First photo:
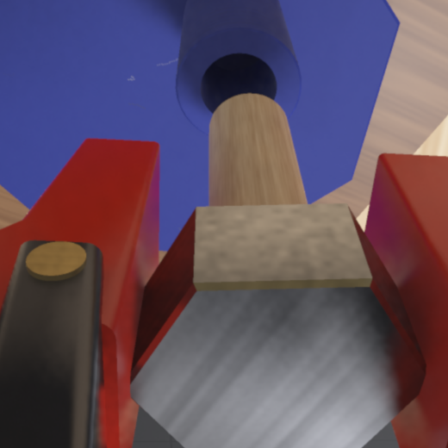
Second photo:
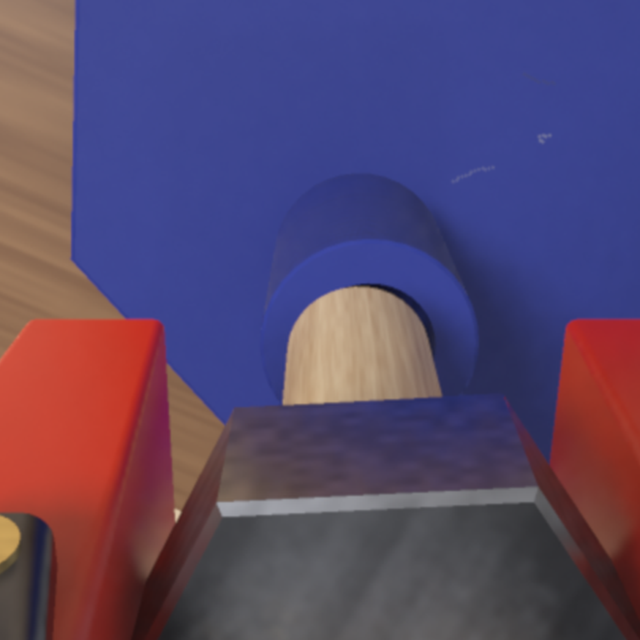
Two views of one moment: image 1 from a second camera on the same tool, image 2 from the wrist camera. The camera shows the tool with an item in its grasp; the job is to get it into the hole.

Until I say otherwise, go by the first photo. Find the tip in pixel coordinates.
(248, 129)
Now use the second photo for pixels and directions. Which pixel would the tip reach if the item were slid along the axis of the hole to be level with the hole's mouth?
(355, 321)
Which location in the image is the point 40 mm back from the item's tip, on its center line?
(376, 591)
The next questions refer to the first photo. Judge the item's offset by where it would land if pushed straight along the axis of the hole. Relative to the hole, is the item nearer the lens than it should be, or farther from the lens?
Farther
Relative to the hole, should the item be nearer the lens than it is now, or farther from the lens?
Nearer
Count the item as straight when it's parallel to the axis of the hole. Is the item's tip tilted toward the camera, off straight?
No.
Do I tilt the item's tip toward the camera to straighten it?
Yes.
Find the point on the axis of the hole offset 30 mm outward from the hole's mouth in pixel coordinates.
(246, 182)
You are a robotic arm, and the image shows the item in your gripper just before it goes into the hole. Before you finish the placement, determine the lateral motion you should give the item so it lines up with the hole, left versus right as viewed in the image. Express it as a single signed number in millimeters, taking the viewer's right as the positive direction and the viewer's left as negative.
-1.1 mm
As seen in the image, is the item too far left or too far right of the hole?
Too far right
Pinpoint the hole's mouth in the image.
(238, 88)
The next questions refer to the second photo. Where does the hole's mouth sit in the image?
(369, 347)
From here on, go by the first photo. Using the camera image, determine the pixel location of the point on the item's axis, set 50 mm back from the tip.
(276, 368)
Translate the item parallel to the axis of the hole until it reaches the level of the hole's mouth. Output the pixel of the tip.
(246, 102)
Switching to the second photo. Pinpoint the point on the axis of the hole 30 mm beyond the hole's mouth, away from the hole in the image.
(384, 472)
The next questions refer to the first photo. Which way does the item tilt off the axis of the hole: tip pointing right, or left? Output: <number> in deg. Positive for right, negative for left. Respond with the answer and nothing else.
0
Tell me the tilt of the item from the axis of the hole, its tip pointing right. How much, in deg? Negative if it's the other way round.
0
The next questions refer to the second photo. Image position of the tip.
(358, 354)
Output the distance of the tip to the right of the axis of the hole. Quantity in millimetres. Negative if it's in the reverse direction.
-1.2
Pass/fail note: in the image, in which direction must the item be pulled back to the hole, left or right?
Right
